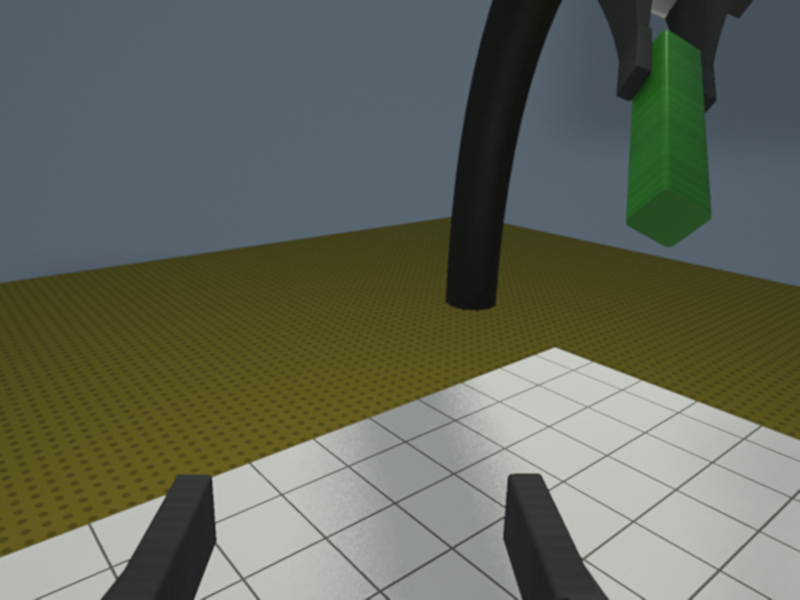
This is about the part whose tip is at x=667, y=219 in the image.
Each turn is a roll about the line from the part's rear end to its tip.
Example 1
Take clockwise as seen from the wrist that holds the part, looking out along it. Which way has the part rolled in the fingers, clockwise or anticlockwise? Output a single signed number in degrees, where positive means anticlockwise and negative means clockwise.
9
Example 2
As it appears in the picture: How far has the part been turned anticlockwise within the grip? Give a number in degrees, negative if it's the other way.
-9
